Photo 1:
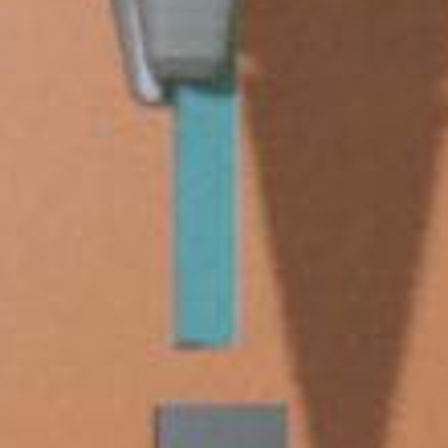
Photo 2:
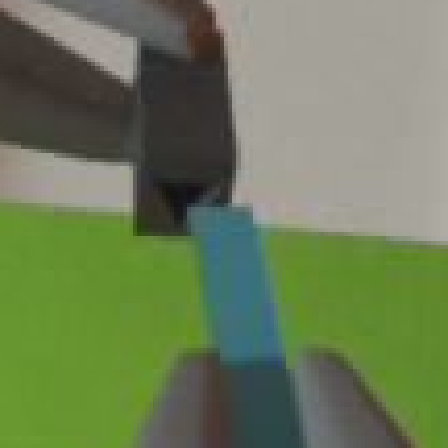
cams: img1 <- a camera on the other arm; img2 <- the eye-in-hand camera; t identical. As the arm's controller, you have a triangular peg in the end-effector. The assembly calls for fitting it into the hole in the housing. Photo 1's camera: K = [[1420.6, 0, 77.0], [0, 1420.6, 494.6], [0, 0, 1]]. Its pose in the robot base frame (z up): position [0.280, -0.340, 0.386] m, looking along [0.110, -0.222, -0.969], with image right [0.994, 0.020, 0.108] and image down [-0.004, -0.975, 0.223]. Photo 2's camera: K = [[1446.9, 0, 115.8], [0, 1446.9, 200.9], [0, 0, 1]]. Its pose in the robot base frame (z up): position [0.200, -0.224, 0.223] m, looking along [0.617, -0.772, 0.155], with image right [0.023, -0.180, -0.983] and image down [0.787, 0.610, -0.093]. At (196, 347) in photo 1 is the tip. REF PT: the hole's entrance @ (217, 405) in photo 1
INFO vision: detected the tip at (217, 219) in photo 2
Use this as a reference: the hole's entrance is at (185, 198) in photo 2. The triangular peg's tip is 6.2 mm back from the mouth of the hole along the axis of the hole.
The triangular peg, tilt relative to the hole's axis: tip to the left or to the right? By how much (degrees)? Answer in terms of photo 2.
3° left
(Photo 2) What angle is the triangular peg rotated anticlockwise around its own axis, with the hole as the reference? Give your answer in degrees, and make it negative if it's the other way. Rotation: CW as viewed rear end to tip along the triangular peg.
5
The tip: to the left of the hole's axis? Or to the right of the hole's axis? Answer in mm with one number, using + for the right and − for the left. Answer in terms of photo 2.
3.8
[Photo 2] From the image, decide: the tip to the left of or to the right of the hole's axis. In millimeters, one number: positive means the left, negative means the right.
-3.8
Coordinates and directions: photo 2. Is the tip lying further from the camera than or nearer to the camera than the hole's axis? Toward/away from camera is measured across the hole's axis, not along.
Nearer
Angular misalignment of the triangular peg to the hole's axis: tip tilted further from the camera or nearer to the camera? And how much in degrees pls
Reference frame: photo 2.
1° nearer
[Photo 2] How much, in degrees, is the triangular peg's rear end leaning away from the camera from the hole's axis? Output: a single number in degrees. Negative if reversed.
1
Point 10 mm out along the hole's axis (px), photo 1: (218, 308)
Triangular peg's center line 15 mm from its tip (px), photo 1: (196, 206)
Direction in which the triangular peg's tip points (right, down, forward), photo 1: [0.00, 1.00, -0.02]
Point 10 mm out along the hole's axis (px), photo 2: (188, 250)
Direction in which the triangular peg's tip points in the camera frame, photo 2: [-0.07, -0.62, 0.78]
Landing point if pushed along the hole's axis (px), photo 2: (214, 187)
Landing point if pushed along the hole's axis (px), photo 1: (196, 406)
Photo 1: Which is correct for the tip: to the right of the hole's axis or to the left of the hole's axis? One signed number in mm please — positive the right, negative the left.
-2.3
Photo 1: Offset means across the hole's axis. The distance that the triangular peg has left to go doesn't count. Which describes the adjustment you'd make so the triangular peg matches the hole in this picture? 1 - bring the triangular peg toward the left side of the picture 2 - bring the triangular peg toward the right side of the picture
2
